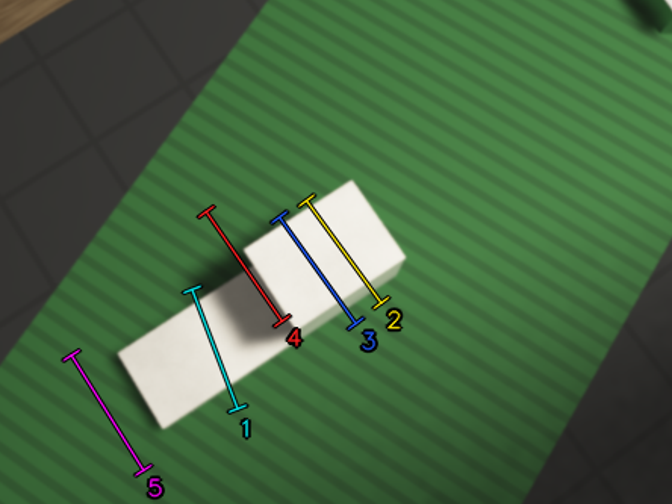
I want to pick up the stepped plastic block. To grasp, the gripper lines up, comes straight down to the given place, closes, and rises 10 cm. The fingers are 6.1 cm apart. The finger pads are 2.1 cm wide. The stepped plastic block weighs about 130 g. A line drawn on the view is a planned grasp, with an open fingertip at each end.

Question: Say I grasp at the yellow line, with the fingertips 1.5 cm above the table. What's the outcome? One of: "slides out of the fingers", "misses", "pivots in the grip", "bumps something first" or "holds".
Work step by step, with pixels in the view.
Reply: Open fingertips: (306, 200) and (381, 302)
Way in: clear.
The fingers overlap it by 3.4 cm from their tips.
Width at the pads: 4.1 cm
Once gripped, the pads press on it head-on.
Weight: about 130 g
Center of mass: (300, 281), 2.6 cm horizontally from the middle of where it's gripped
The pads can hold that.
Answer: holds
